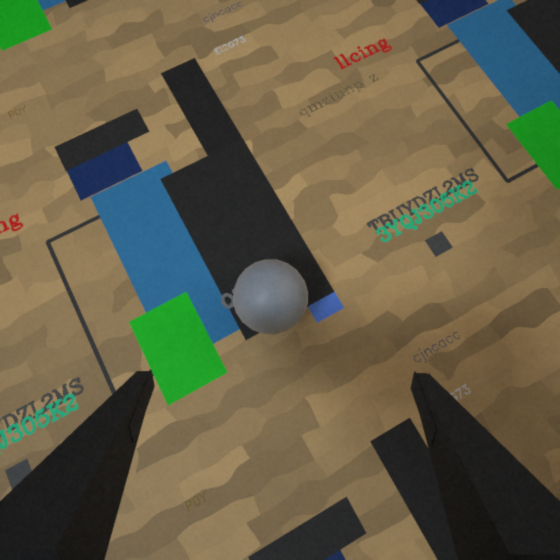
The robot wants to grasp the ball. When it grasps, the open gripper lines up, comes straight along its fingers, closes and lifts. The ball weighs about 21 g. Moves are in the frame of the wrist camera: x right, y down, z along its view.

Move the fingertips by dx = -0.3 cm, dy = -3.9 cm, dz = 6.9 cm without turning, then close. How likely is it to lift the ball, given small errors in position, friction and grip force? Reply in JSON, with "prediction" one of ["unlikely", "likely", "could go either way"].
{"prediction": "unlikely"}

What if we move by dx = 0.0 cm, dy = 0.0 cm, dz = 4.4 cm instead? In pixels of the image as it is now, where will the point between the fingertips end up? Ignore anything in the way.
[281, 356]

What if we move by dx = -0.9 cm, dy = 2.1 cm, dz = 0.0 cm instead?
[258, 438]
